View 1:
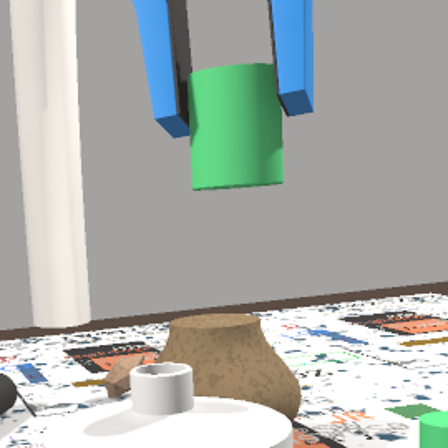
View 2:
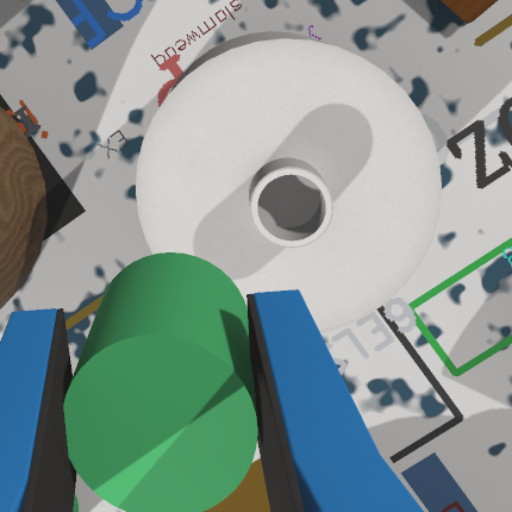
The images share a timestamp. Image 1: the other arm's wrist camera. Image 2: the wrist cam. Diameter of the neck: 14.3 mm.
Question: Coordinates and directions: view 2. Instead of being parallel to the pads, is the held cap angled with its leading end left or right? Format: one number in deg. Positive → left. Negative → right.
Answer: -5
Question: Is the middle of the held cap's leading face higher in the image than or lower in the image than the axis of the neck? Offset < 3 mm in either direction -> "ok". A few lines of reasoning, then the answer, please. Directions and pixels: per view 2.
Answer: Leading end at (173, 324), neck at (291, 207)
Gap along the axis ≈ 39.5 mm
Pushed straight on, it lands at (187, 238)
Its miss has a component of 33.4 px down in the image
Scale that way ≈ 5.62 px/mm
Offset = 33.4 / 5.62 = 5.9 mm
=> Lower
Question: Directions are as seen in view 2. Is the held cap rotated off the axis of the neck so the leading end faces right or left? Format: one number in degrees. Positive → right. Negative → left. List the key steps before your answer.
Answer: Leading end at (173, 324)
20 mm back along its center line: (161, 406)
If it were straight, that would be at (160, 398)
The difference has a component of 1.0 px right
At about 9.59 px/mm, that's 1.0 / 9.59 = 0.1 mm
Its back end leans asin(0.1 / 20) = 0° that way
=> 0
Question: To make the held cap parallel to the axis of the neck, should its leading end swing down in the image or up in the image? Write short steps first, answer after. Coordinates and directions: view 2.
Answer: Leading end at (173, 324)
20 mm back along its center line: (161, 406)
If it were straight, that would be at (160, 398)
The difference has a component of 7.8 px down in the image
At about 9.21 px/mm, that's 7.8 / 9.21 = 0.8 mm
Its back end leans asin(0.8 / 20) = 2° that way, so its leading end points up in the image
=> Down
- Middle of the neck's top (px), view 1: (160, 369)
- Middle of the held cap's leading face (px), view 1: (237, 187)
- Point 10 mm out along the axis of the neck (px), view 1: (158, 325)
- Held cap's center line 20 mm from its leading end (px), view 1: (234, 92)
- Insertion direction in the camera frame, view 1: [0.08, 0.98, 0.19]
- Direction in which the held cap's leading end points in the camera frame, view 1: [0.07, 0.99, 0.15]
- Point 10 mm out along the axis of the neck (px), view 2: (296, 223)
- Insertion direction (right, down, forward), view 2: [0.10, -0.09, 0.99]
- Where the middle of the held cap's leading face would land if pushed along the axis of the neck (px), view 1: (244, 364)
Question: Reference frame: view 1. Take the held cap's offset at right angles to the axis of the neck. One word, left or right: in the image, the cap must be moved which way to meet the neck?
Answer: left
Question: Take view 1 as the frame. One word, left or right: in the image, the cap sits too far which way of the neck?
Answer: right
